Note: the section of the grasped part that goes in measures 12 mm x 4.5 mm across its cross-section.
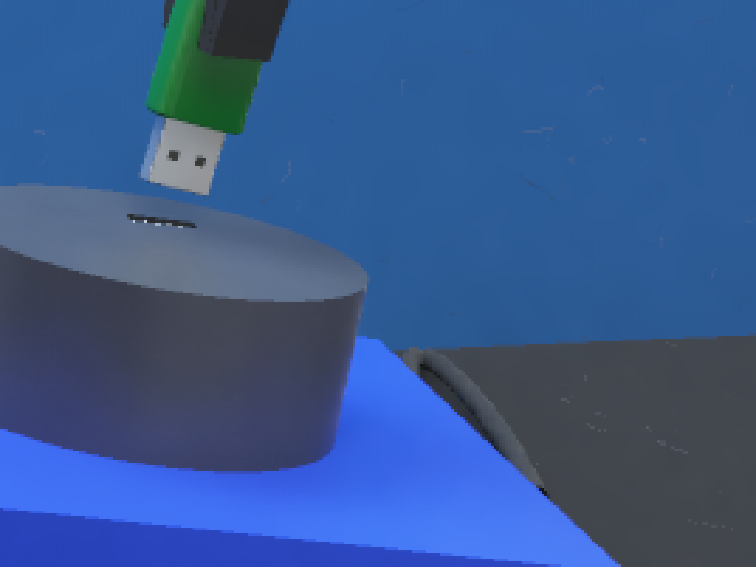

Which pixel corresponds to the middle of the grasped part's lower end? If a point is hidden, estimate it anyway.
(173, 186)
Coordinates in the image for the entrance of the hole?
(161, 221)
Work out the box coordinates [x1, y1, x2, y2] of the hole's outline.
[125, 214, 197, 228]
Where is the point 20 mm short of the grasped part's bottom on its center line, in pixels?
(205, 78)
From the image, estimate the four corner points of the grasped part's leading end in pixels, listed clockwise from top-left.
(138, 177), (198, 191), (207, 196), (147, 182)
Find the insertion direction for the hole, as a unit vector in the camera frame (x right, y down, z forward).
[-0.16, 0.95, 0.27]
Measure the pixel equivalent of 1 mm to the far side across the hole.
1.1
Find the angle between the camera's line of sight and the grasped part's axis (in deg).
84 degrees
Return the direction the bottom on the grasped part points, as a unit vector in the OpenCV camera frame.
[-0.27, 0.94, 0.19]
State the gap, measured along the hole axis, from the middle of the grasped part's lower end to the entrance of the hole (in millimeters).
6.2 mm
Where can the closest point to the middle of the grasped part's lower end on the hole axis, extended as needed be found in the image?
(167, 187)
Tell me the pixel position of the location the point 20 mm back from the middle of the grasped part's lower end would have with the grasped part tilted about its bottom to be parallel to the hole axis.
(193, 77)
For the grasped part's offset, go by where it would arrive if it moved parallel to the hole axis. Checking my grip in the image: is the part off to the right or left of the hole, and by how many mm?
Right, 0.9 mm
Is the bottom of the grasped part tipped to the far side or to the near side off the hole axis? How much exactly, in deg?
near side, 5 degrees
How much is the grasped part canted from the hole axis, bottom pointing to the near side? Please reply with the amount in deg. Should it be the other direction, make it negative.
+5
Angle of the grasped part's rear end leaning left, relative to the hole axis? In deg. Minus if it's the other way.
-6
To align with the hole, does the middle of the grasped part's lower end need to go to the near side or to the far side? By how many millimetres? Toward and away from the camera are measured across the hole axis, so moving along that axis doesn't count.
Hard to tell from this view: probably between 6.0 mm to the near side and 5.0 mm to the far side. I'd look again from closer, or from another side.
